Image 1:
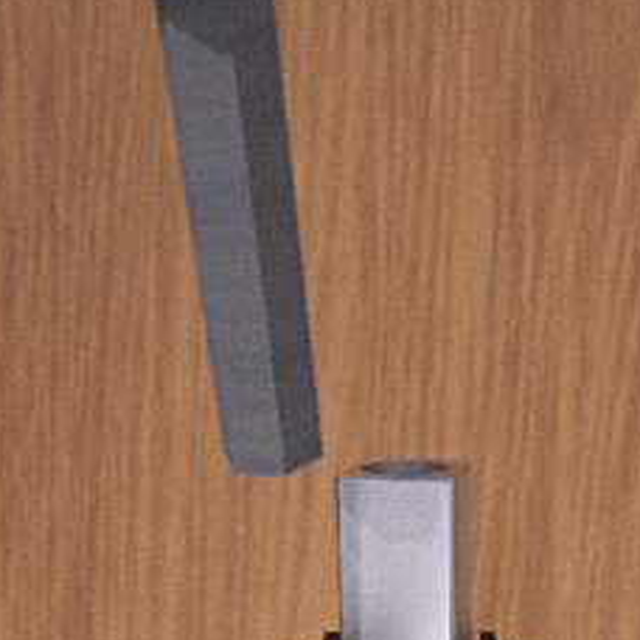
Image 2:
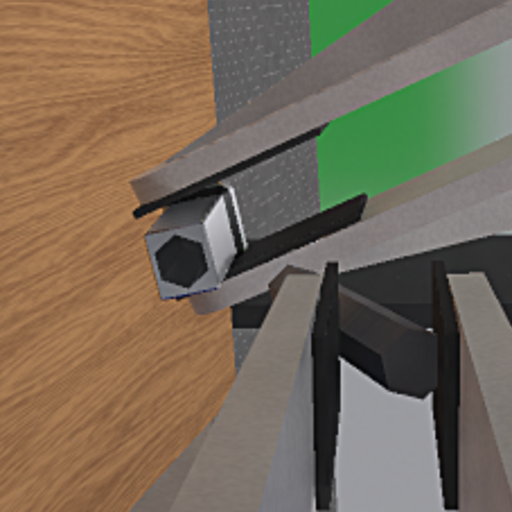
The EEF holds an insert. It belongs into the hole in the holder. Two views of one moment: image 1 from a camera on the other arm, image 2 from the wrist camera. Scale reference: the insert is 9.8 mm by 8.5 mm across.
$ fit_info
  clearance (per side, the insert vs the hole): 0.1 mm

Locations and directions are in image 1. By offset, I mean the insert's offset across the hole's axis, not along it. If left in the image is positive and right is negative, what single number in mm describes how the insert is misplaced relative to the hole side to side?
+13.0 mm
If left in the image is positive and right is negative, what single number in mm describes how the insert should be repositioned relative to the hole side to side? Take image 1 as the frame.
-13.0 mm
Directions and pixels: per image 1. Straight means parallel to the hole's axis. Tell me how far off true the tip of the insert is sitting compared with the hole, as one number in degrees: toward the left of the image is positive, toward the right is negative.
-4°
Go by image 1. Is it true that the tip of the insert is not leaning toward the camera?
Yes
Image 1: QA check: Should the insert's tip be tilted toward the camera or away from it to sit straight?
The tip should be tilted 18° toward the camera.
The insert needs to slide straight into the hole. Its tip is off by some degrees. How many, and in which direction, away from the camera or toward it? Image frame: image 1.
18 degrees, away from the camera.
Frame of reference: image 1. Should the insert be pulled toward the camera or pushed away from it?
pushed
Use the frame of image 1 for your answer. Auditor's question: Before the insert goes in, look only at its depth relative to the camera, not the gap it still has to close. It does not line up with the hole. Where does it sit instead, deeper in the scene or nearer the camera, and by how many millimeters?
Nearer the camera, 16.0 mm
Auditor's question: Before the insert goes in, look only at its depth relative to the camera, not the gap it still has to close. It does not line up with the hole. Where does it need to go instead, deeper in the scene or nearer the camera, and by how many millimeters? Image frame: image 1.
Deeper in the scene, 16.0 mm
